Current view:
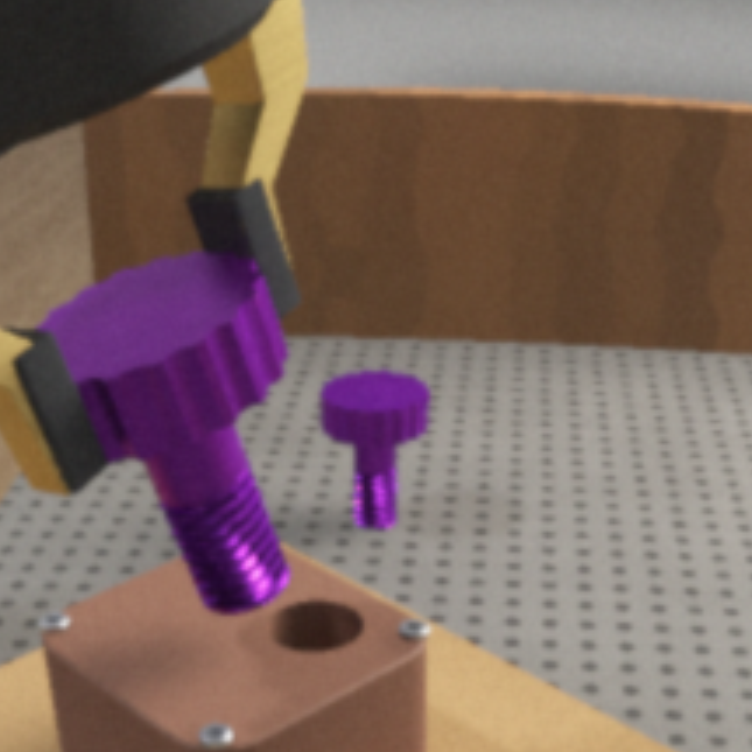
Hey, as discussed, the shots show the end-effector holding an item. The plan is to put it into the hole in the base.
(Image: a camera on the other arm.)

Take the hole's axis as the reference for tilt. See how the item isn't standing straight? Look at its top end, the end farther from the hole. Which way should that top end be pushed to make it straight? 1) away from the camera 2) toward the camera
1
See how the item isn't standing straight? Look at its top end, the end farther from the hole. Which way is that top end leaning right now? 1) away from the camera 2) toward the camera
2
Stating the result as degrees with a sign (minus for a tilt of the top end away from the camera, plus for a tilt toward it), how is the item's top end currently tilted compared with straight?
+5°
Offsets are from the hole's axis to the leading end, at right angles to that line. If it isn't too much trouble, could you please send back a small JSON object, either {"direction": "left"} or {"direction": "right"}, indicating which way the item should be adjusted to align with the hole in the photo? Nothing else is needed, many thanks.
{"direction": "right"}
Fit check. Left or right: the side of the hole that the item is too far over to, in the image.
Left
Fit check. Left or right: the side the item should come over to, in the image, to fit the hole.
Right
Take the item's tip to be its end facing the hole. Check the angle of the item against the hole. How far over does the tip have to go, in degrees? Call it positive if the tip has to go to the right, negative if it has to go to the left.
-15°
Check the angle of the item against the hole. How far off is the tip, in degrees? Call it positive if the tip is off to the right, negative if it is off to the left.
+15°
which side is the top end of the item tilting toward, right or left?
left
